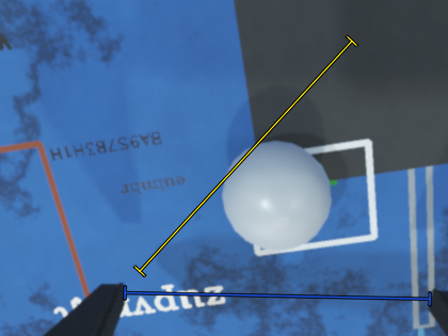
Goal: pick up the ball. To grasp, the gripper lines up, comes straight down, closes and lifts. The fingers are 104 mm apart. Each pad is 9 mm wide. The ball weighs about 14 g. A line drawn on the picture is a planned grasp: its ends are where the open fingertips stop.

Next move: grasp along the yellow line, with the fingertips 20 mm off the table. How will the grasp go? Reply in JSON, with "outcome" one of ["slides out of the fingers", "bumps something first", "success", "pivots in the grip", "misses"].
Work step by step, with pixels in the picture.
Open fingertips: (139, 271) and (351, 41)
Way in: clear.
The fingers overlap it by 10 mm from their tips.
They meet a corner or a slope.
That's too steep for friction to hold.
Answer: {"outcome": "slides out of the fingers"}
